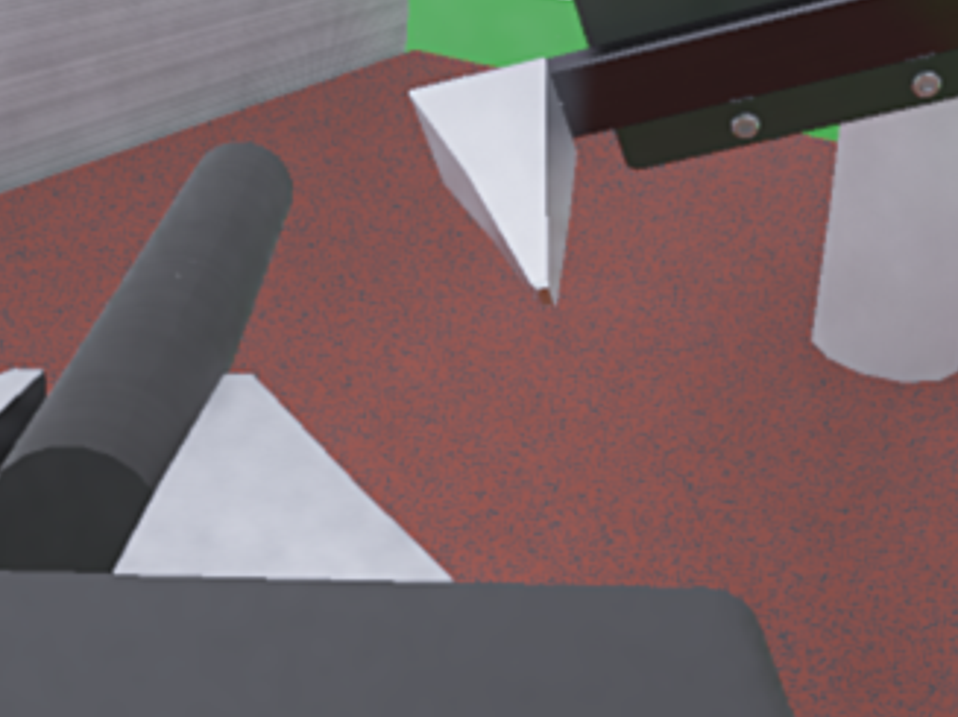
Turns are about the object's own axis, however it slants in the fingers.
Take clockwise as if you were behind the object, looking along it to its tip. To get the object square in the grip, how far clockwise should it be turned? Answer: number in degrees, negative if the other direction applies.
-26.0

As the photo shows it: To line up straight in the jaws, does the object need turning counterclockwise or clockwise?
Counterclockwise

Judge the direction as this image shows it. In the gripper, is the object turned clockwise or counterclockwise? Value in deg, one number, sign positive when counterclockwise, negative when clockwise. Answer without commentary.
-26.0

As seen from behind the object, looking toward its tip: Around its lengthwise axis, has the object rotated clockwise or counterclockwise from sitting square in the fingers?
Clockwise
